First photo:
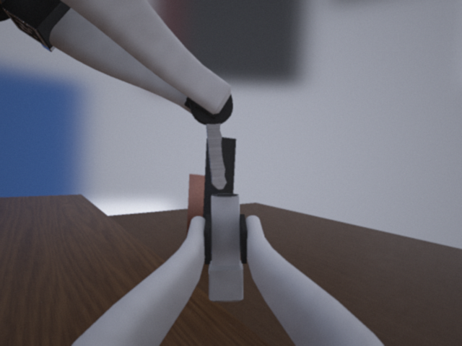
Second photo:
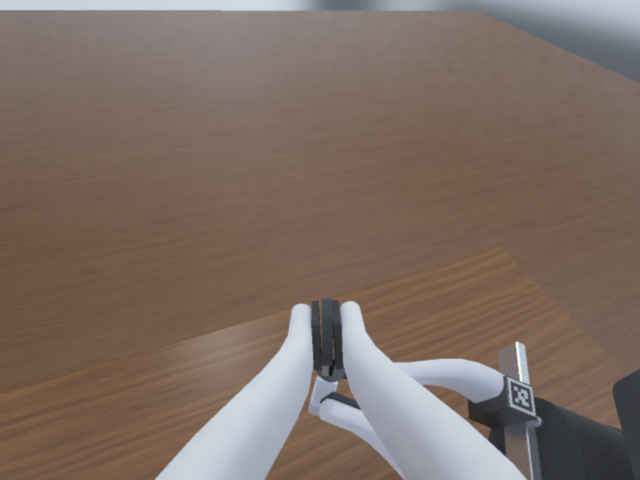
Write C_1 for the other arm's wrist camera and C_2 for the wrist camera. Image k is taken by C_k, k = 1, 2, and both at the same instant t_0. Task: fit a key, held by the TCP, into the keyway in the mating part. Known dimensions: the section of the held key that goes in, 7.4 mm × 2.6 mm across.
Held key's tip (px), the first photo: (220,189)
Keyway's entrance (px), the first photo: (225,195)
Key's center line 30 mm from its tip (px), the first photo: (214,129)
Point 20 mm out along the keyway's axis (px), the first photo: (224,154)
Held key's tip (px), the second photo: (325,368)
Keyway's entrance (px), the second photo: (330,367)
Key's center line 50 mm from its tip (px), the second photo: (327,323)
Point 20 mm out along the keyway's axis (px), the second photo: (335,348)
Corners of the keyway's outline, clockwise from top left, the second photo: (329,358), (336,360), (332,376), (325,374)
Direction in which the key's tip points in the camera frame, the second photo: [0.00, 0.59, 0.81]
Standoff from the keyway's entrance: 2.7 mm
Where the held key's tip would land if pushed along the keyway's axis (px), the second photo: (324,371)
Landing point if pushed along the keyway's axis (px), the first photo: (220,194)
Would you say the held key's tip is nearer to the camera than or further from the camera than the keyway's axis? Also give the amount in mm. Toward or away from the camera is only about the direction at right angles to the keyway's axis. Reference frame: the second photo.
Nearer, 2.5 mm
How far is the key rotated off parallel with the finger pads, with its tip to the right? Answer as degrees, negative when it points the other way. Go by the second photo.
-2.0
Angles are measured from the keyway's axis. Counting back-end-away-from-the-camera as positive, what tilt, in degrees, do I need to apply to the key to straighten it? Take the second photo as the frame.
5.3 degrees
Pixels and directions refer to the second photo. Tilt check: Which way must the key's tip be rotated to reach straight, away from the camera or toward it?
The tip must be rotated 5.3° toward the camera.
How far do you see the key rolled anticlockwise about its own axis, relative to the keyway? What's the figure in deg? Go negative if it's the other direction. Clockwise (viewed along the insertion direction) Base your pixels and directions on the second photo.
14.6
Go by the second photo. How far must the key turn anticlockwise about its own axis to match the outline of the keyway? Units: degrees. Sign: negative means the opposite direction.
-14.6
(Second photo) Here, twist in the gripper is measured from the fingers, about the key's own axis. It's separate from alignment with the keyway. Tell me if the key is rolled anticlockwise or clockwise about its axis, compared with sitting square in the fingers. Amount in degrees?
Clockwise, 2.5 deg
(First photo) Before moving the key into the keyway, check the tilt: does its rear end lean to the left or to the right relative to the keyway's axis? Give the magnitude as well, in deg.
Left, 5.3 deg
